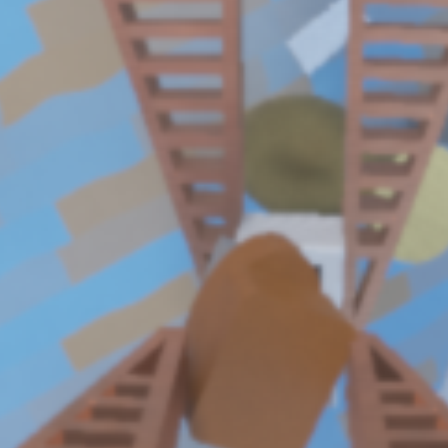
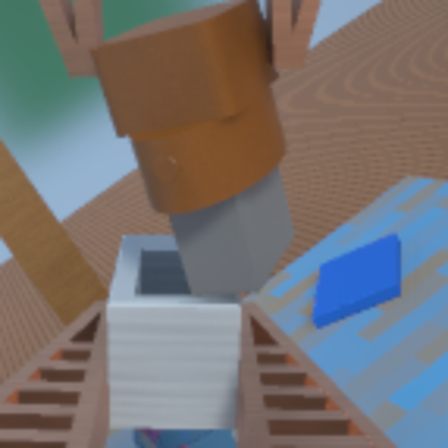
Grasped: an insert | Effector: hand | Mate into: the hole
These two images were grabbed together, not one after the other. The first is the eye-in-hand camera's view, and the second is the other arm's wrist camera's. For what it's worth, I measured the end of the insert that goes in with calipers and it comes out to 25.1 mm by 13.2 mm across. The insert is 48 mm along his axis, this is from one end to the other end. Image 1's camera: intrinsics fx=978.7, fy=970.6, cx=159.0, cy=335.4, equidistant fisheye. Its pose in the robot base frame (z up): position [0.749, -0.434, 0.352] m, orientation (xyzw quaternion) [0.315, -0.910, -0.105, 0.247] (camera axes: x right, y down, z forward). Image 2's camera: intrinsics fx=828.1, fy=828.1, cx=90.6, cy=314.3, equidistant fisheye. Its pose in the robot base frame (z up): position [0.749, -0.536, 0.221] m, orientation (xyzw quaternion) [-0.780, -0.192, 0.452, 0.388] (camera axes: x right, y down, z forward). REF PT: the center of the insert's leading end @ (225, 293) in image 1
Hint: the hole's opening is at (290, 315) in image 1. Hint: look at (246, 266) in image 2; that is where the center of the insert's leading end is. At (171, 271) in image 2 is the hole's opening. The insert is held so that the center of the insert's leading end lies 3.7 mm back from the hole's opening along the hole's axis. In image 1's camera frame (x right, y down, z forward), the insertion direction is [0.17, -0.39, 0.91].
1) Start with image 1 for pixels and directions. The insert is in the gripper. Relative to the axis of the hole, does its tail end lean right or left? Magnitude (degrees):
16 degrees right

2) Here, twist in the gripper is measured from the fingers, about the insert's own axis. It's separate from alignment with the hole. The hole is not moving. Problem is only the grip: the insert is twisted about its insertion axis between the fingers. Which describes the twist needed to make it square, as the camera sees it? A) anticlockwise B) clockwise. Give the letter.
A

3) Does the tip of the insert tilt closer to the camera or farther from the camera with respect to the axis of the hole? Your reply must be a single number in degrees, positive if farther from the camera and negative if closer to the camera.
3

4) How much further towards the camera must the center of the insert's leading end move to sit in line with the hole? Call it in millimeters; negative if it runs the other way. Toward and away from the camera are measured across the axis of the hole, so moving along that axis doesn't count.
-3.7

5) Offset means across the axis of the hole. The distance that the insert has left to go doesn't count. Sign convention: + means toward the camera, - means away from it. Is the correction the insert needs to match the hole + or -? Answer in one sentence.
The correction is -.

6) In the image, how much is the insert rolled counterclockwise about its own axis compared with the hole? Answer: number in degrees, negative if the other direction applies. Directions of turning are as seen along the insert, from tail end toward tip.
-22
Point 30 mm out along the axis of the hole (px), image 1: (284, 370)
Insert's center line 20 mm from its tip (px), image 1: (242, 326)
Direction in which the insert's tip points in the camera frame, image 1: [-0.11, -0.38, 0.92]
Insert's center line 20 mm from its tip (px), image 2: (220, 168)
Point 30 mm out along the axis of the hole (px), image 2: (171, 123)
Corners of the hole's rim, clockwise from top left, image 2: (141, 249), (204, 250), (206, 296), (134, 295)
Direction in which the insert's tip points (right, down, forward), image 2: [0.31, 0.88, 0.37]
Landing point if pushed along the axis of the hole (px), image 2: (246, 284)
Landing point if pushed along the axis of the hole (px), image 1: (227, 288)

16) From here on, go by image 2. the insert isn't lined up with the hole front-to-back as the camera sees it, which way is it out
forward, toward the camera

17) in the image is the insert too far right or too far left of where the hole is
too far right
